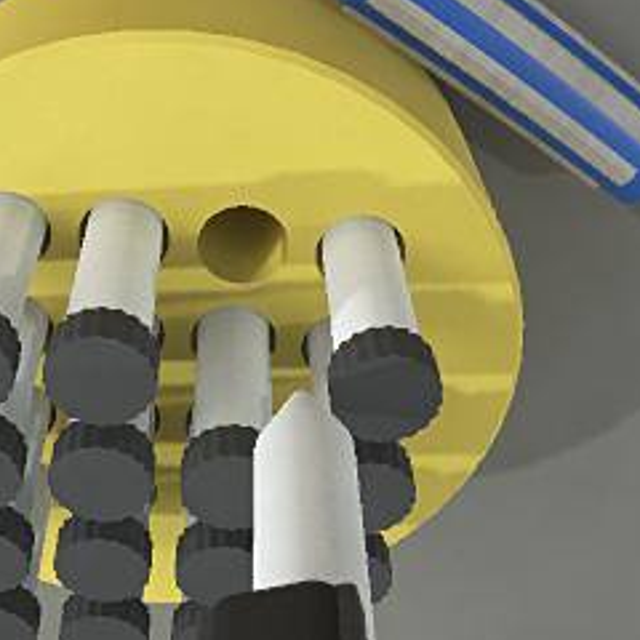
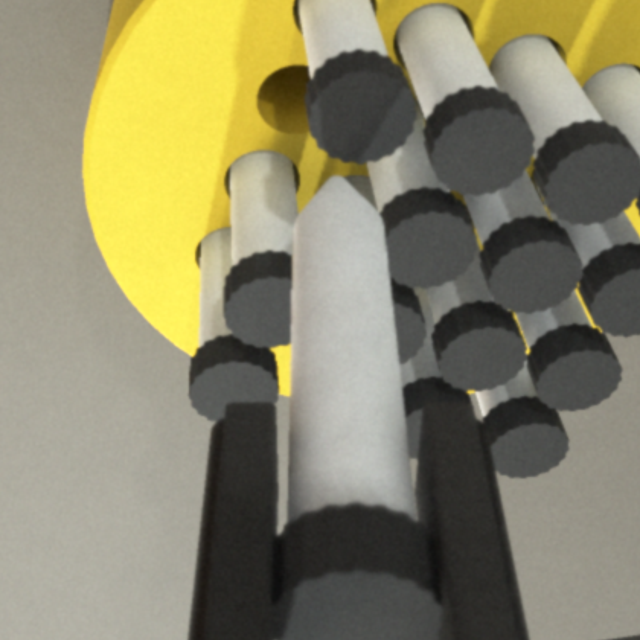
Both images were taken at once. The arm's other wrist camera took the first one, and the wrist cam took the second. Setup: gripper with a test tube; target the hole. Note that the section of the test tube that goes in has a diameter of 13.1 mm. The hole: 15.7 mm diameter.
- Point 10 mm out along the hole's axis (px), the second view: [300, 127]
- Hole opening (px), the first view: [242, 245]
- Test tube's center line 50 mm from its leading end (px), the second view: [348, 447]
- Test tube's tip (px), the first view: [302, 400]
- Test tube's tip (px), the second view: [336, 184]
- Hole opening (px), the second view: [296, 100]
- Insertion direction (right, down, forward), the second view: [-0.08, -0.54, 0.84]
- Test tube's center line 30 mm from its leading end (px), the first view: [309, 548]
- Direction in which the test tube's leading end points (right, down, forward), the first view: [0.00, -0.54, 0.84]
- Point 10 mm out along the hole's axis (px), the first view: [243, 278]
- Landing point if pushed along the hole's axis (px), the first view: [290, 251]
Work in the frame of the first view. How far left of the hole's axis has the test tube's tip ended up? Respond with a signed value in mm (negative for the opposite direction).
-8.0
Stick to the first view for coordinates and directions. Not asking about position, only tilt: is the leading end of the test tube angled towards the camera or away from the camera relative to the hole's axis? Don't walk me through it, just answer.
Away
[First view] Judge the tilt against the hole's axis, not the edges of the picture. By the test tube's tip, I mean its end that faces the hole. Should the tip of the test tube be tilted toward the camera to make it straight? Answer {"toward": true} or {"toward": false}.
{"toward": true}
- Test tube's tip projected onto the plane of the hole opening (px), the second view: [314, 65]
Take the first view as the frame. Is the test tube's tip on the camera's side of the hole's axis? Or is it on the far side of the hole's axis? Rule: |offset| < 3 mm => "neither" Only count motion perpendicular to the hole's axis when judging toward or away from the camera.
neither
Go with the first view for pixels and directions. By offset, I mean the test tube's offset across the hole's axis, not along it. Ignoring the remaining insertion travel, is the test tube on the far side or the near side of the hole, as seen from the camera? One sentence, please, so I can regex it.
It is on the far side.
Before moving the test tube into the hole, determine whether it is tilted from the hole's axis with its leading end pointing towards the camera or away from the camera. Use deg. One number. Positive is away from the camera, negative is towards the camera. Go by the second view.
1
